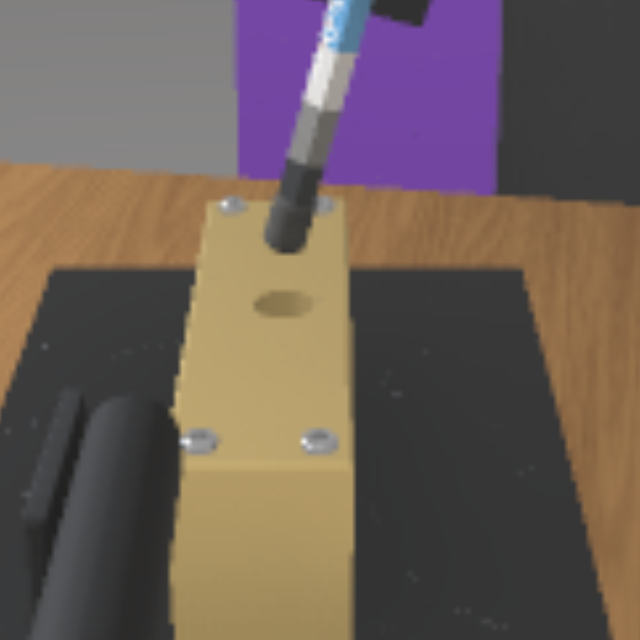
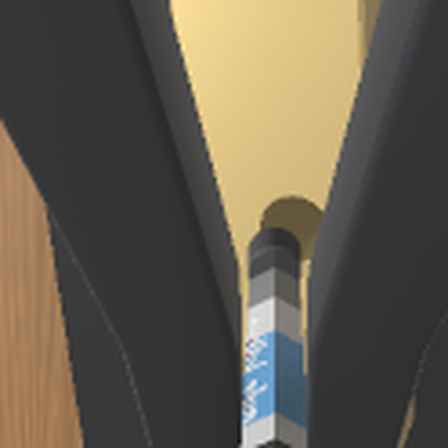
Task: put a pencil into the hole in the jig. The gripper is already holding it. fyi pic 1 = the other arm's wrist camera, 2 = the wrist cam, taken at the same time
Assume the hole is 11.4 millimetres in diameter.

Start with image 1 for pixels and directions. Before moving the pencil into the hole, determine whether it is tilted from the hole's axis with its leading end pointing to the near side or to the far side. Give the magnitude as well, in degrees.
0°
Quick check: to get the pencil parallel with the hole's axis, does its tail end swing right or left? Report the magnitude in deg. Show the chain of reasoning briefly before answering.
Leading end at (282,246)
30 mm back along its center line: (324,97)
If it were straight, that would be at (279,92)
The difference has a component of 44.4 px right
At about 5.69 px/mm, that's 44.4 / 5.69 = 7.8 mm
Its tail end leans asin(7.8 / 30) = 15° that way, so its leading end points left
So: left, 15°
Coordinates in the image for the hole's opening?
(284,304)
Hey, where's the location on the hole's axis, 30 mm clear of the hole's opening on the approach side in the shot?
(281,154)
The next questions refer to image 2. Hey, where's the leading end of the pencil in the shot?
(274,249)
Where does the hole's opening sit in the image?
(294,229)
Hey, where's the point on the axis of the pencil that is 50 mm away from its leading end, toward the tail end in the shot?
(274,395)
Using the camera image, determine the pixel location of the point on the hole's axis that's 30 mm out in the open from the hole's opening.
(241,299)
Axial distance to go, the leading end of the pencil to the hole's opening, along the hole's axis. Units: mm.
11.6 mm
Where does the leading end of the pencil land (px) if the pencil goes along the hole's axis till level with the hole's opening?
(293,225)
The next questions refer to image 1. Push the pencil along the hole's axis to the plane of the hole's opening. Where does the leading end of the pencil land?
(283,302)
